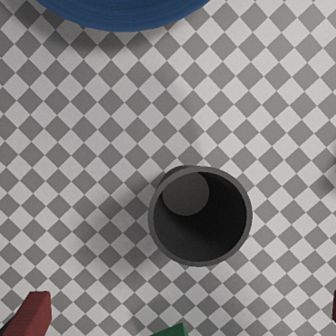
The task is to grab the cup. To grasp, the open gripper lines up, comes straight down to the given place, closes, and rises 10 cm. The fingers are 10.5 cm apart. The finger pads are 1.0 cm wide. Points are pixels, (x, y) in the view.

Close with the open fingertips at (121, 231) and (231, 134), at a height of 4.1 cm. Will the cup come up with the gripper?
Yes.
